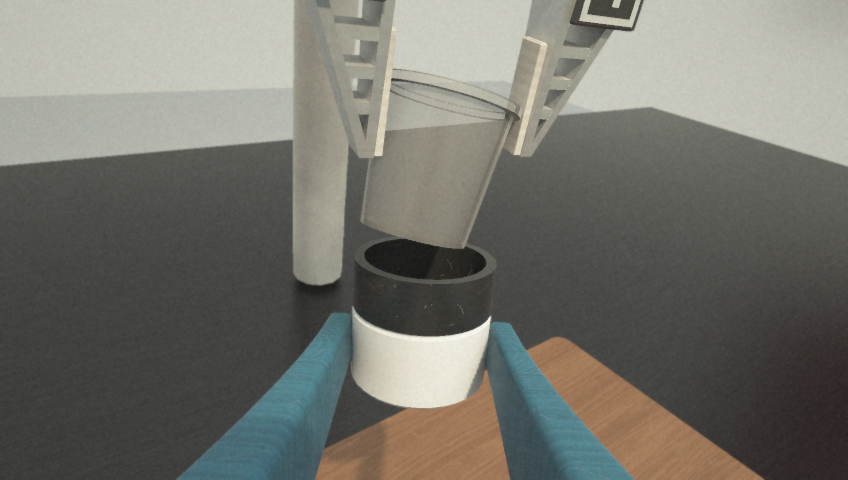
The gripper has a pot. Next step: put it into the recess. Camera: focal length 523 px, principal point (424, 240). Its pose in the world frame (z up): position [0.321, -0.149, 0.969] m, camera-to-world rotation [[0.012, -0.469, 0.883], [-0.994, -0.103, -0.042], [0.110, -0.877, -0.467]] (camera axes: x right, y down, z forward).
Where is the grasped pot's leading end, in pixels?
(412, 233)
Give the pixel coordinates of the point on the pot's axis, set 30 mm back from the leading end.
(444, 110)
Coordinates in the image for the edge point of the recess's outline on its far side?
(426, 238)
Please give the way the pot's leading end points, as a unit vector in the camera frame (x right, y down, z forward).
[-0.25, 0.96, 0.12]
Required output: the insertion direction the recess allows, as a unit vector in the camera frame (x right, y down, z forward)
[-0.07, 0.95, 0.30]
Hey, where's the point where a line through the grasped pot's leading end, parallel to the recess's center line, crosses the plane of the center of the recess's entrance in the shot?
(409, 283)
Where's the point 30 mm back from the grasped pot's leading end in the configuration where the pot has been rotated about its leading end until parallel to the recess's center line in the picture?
(420, 105)
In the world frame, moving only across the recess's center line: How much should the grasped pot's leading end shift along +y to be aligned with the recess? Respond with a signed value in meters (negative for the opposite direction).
-0.0042
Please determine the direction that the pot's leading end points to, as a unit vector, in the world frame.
[-0.34, 0.15, -0.93]
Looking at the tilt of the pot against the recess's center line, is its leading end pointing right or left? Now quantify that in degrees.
left, 10.7°
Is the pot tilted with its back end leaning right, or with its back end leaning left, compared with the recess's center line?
right
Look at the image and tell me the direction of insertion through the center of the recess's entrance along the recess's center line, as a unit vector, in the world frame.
[-0.18, -0.05, -0.98]
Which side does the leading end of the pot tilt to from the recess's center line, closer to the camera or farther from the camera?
closer
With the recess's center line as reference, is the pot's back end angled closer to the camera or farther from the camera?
farther
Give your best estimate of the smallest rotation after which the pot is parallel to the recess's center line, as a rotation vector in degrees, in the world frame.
[-11, -10, 2]
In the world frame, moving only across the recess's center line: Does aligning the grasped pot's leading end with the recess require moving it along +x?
yes
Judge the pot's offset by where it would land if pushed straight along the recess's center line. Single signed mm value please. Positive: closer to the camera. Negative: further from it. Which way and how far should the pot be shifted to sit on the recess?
-21.3
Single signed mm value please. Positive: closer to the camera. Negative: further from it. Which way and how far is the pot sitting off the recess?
21.3
